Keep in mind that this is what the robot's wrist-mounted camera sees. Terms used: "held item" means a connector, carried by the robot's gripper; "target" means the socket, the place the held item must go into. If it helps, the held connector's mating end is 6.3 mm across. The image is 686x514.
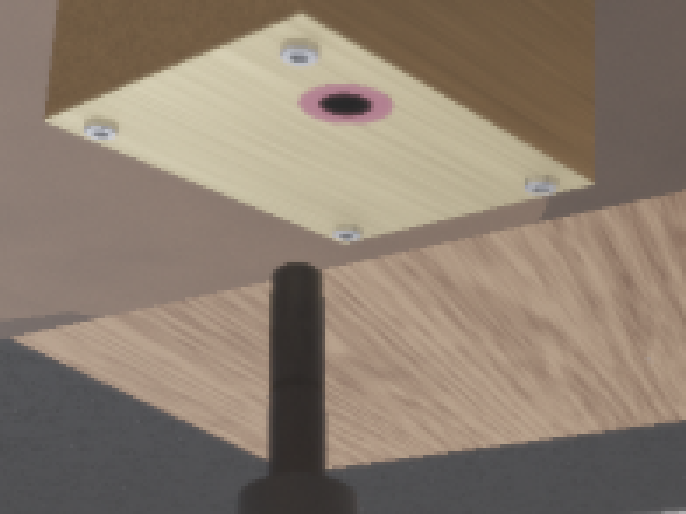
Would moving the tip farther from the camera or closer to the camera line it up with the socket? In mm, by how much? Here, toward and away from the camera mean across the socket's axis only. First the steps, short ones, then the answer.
Tip at (297, 272), socket at (346, 104)
Gap along the axis ≈ 24.3 mm
Pushed straight in, it lands at (308, 84)
Its miss has a component of 18.1 px closer to the camera
Scale that way ≈ 3.46 px/mm
Offset = 18.1 / 3.46 = 5.2 mm
Final answer: 5.2 mm farther
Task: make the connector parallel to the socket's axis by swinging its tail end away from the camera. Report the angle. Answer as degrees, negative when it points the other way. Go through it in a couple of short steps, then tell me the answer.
If it were straight, the connector would be seen about 73° from end-on
It's seen about 53° from end-on
Its tail end leans 73 - 53 = 20° closer to the camera, so its tip points farther from the camera
Final answer: 20
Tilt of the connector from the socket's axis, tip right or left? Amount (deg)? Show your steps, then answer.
Tip at (297, 272)
20 mm back along its center line: (297, 418)
If it were straight, that would be at (287, 439)
The difference has a component of 9.6 px right
At about 8.94 px/mm, that's 9.6 / 8.94 = 1.1 mm
Its tail end leans asin(1.1 / 20) = 3° that way, so its tip points left
Final answer: 3° left
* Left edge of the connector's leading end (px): (278, 272)
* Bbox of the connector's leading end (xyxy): [278, 261, 316, 283]
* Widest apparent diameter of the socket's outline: 55 px
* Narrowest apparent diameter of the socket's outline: 23 px
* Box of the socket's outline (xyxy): [318, 92, 373, 116]
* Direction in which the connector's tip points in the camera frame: [0.00, -0.82, 0.57]
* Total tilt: 20°
